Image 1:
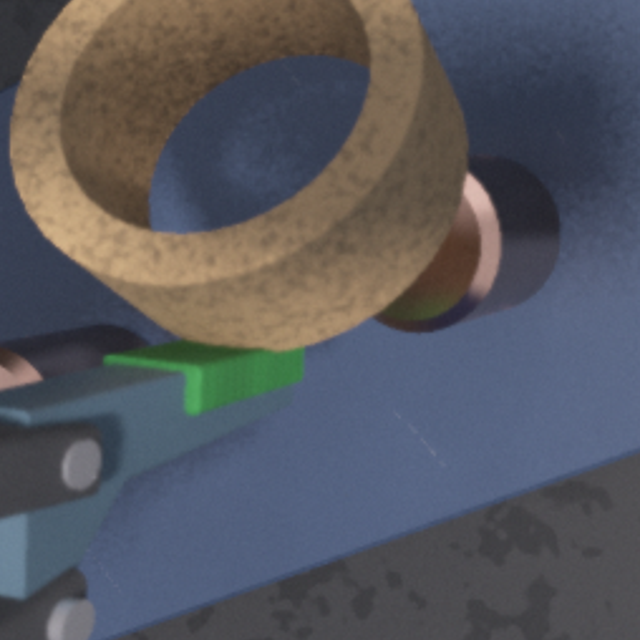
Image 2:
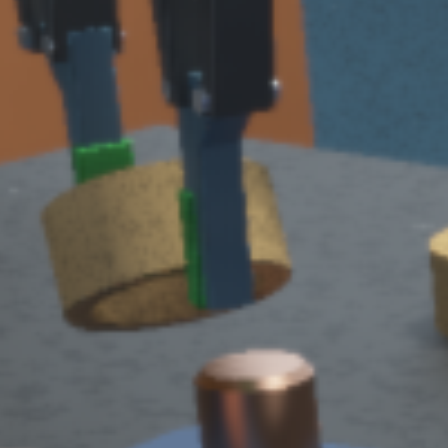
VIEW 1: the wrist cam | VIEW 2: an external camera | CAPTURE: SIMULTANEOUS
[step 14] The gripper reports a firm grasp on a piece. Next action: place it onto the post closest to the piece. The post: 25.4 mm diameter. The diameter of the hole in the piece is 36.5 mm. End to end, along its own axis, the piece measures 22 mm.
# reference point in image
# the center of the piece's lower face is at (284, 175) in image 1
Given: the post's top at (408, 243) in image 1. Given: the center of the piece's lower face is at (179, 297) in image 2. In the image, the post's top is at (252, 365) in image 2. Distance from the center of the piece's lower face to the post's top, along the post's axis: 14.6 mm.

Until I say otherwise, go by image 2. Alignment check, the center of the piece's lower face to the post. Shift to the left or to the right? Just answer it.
right
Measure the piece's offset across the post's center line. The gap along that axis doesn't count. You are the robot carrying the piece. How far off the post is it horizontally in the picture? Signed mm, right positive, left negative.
-13.6 mm
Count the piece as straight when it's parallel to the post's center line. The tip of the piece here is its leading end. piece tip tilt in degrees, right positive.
6.6
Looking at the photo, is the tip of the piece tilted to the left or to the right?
To the right.
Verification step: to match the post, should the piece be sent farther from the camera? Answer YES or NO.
NO
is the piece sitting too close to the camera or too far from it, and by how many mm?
too far from the camera, 3.7 mm
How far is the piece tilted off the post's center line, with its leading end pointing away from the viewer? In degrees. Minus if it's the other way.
-27.4
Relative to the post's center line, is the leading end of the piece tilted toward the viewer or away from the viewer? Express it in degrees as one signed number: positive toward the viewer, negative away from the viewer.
27.4
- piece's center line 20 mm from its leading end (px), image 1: (219, 94)
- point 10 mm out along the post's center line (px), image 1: (376, 247)
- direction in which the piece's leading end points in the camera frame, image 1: [0.14, 0.42, 0.90]
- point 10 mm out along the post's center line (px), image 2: (247, 318)
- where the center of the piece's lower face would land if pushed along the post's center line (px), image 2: (187, 366)
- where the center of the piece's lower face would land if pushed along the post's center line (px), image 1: (338, 175)
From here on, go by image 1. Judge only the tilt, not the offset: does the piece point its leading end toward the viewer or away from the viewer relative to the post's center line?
away
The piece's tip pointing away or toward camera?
away
